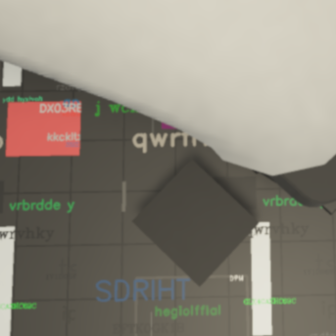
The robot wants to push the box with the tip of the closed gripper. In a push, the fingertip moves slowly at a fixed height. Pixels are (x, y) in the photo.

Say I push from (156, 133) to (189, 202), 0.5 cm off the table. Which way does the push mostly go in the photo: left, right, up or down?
down

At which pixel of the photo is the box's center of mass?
(198, 222)

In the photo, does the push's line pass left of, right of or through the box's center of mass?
Through it

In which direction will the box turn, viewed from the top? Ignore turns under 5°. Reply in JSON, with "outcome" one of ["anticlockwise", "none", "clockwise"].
{"outcome": "none"}
